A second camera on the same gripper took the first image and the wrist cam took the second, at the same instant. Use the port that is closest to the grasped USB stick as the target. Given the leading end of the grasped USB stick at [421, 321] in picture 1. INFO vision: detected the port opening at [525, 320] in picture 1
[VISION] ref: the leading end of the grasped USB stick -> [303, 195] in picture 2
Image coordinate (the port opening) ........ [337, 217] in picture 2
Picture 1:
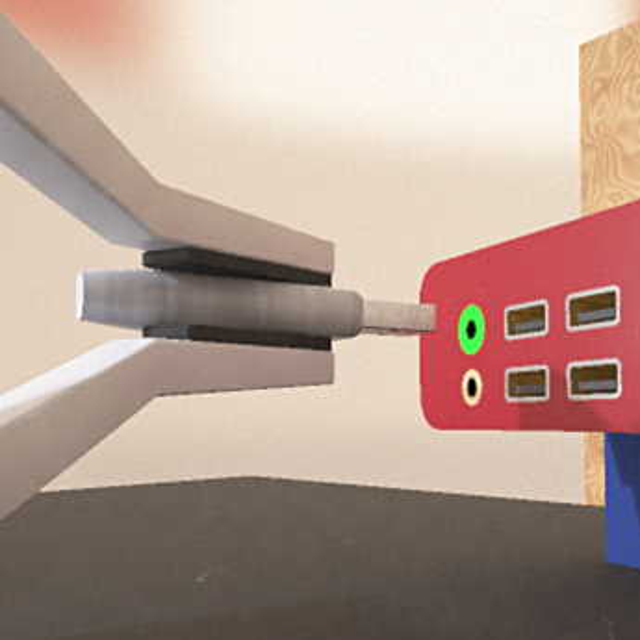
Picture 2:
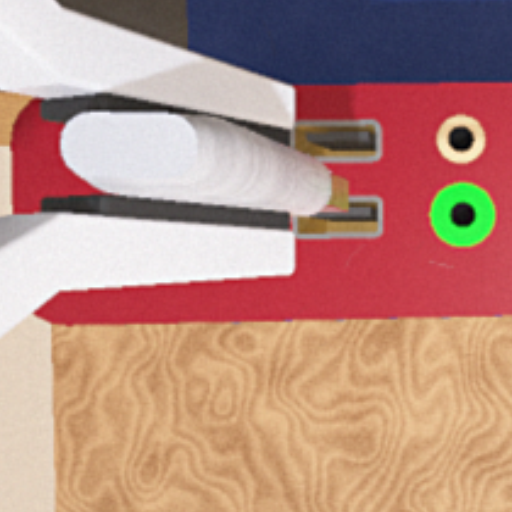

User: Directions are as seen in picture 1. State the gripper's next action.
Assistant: Tilt the grasped USB stick's tail end 4° nearer to the camera, pivoting on its tip. Shift the grasped USB stick 2 mm toward the top of the picture and 2 mm nearer to the camera. Then push it straight in.
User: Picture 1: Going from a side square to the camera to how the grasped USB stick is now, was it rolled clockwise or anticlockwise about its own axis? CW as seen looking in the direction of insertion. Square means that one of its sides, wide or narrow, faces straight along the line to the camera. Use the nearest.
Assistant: anticlockwise
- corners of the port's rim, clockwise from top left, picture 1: [506, 310], [545, 303], [545, 330], [507, 336]
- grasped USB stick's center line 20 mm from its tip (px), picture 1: [293, 312]
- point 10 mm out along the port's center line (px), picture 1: [478, 316]
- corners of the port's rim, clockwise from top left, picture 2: [296, 202], [377, 200], [378, 232], [297, 234]
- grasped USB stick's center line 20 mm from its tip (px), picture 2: [244, 178]
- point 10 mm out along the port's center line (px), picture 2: [311, 211]
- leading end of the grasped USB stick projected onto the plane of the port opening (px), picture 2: [354, 207]
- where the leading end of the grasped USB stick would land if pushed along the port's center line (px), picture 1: [517, 329]
